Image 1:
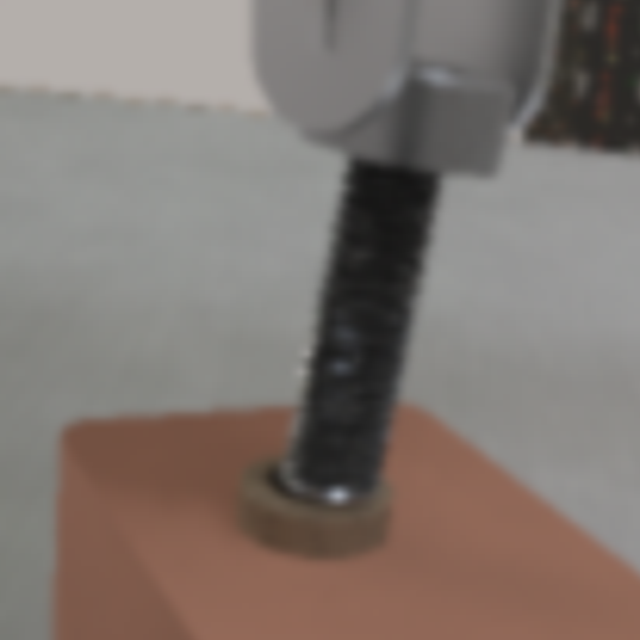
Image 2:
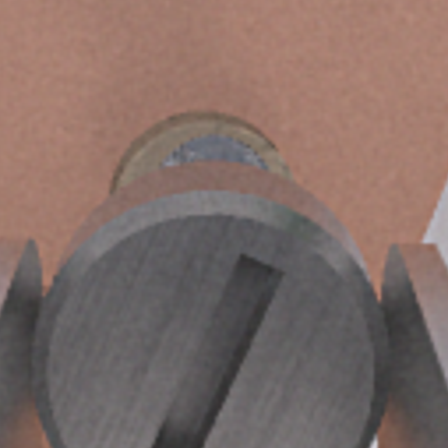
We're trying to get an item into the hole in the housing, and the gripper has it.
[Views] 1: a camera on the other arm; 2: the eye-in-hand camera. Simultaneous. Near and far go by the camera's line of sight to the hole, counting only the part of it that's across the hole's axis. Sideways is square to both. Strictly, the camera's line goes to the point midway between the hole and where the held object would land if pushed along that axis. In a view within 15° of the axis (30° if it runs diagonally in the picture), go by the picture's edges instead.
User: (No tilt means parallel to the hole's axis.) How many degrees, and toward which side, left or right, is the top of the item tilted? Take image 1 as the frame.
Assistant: 5 degrees, right
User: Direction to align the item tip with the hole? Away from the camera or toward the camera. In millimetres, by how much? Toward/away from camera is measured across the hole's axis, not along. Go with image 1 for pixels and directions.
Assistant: away, 2.0 mm
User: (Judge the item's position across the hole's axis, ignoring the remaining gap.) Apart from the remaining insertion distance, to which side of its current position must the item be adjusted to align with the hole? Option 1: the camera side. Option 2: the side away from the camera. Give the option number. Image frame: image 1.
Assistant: 2
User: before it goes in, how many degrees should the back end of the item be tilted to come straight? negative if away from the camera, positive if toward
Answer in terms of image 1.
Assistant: +4°
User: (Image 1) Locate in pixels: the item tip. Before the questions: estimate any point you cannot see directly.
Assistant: x=328, y=484
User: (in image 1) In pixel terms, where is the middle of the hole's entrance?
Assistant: x=316, y=482
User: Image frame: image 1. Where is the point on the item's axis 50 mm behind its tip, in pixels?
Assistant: x=415, y=62
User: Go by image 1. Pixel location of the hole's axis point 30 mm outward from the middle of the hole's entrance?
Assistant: x=344, y=239
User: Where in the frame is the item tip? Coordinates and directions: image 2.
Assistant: x=213, y=193
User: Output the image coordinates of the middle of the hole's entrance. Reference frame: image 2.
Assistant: x=206, y=215
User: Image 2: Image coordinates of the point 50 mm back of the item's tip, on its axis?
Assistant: x=211, y=374
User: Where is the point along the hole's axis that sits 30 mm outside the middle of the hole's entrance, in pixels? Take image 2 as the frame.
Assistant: x=246, y=316
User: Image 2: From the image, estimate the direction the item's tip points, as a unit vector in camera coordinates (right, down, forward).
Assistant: [-0.01, -0.09, 1.00]
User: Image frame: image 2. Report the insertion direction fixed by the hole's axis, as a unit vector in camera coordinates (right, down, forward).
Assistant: [-0.12, -0.11, 0.99]
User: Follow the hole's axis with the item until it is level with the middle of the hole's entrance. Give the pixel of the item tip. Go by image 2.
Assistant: x=213, y=191
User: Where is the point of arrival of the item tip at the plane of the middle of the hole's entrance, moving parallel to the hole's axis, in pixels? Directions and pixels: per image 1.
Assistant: x=328, y=490
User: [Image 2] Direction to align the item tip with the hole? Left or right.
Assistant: left
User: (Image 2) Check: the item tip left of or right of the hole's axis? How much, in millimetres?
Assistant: right, 1.4 mm
